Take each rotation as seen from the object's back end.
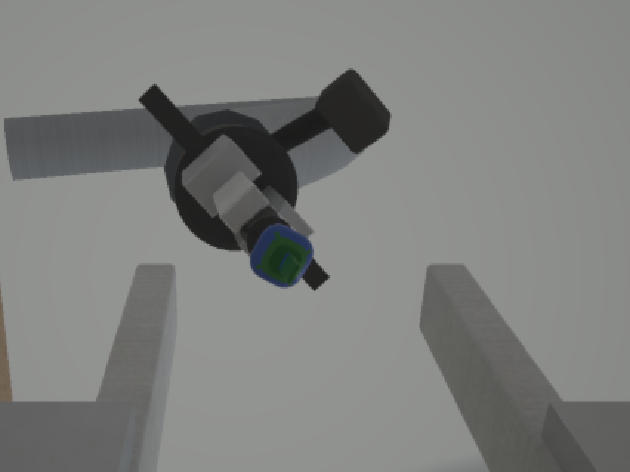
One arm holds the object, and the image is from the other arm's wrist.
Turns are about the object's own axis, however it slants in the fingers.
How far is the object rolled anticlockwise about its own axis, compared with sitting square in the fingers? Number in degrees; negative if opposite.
-19
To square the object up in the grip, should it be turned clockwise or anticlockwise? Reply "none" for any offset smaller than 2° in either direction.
anticlockwise
